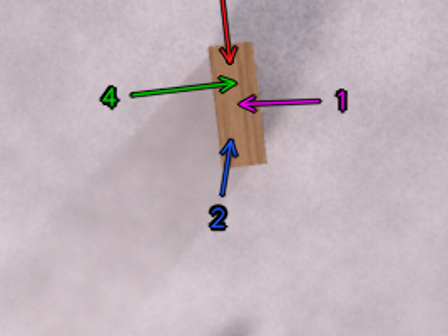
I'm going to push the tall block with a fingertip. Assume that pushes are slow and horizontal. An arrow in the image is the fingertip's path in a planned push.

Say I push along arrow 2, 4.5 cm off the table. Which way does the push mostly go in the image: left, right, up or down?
up

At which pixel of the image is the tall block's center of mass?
(237, 103)

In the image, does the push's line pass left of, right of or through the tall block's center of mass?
Through it

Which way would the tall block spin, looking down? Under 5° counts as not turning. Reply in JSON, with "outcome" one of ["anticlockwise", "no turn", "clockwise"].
{"outcome": "no turn"}
